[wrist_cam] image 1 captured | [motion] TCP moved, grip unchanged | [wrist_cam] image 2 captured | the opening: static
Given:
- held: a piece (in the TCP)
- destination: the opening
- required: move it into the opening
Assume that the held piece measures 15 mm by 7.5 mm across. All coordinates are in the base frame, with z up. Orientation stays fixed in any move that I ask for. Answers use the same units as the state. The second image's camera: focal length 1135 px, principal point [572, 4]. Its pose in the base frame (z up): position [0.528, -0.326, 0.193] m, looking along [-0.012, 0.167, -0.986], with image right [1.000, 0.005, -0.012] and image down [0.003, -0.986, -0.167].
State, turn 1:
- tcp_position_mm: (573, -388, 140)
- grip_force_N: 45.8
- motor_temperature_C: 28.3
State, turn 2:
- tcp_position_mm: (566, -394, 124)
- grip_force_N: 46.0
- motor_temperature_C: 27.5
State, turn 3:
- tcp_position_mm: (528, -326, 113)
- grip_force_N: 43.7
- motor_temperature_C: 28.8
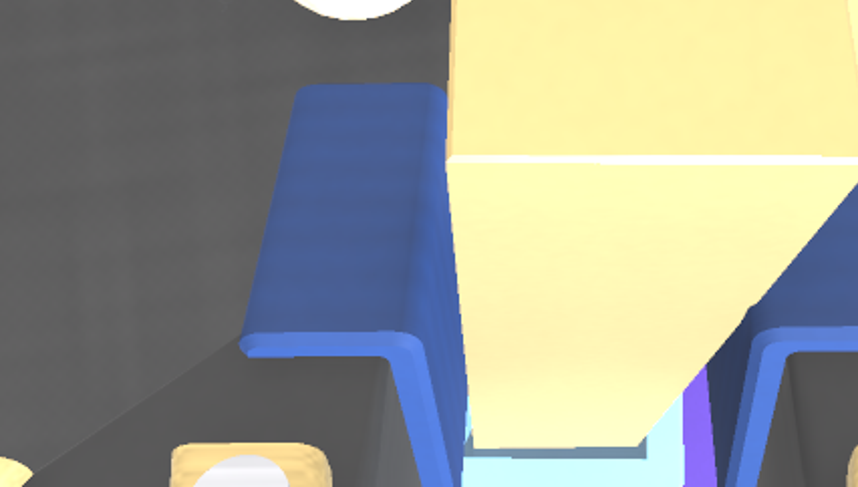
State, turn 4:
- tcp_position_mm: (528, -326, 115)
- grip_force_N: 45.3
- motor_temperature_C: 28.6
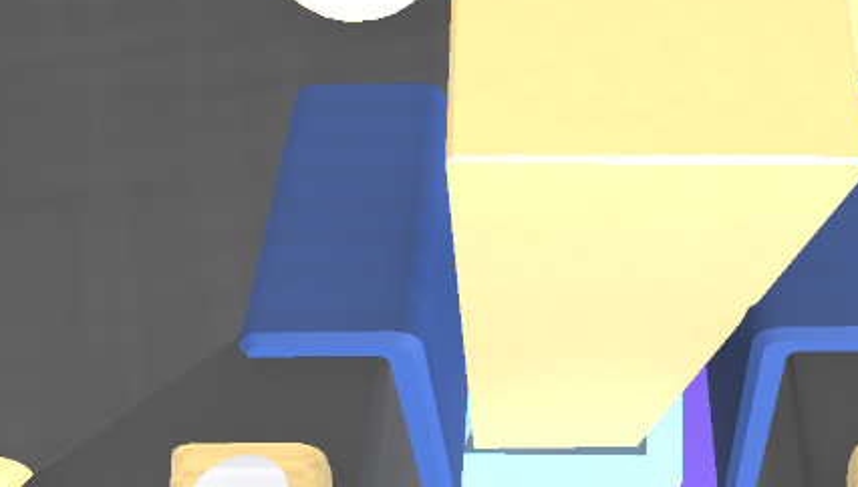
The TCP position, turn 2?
(566, -394, 124)

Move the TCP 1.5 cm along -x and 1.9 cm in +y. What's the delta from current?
(-15, 19, 0)

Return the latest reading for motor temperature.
28.6 C

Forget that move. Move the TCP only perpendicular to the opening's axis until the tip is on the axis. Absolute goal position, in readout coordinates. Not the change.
(528, -326, 115)
